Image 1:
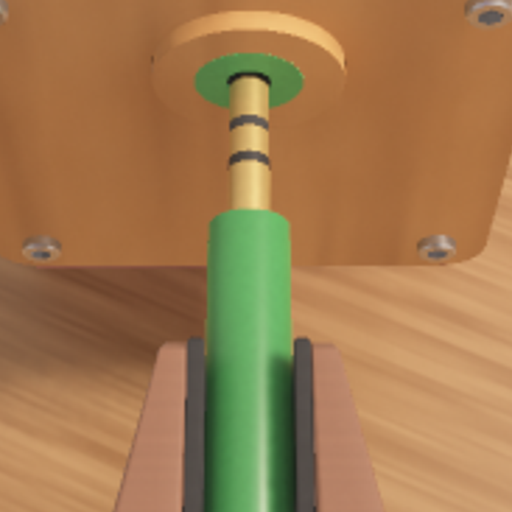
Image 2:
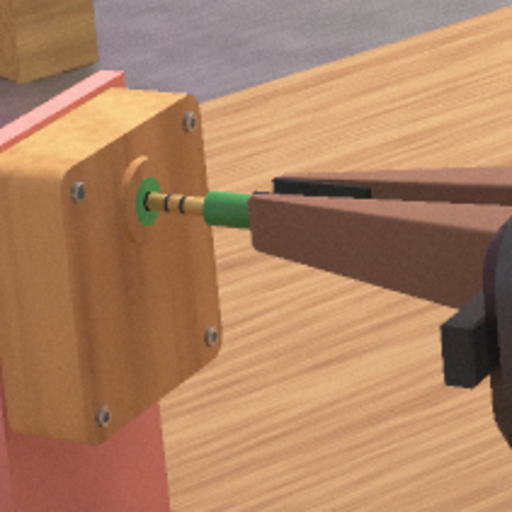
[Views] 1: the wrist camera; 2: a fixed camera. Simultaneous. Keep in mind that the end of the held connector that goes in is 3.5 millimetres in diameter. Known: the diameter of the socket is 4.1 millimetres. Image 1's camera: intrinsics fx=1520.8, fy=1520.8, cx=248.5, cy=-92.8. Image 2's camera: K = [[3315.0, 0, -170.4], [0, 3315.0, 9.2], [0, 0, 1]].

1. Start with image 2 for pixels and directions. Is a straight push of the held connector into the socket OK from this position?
Yes. It's lined up and straight, so slide it straight in.
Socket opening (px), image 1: (248, 82)
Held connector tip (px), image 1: (249, 83)
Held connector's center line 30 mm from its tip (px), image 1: (249, 416)
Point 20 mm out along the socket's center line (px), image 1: (249, 293)
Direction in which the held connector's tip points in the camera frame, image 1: [0.00, -0.79, 0.61]
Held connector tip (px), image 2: (149, 201)
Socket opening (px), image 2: (148, 201)
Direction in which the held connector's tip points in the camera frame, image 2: [-0.81, -0.06, 0.59]
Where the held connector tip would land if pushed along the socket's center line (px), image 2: (148, 201)
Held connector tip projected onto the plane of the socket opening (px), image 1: (249, 82)
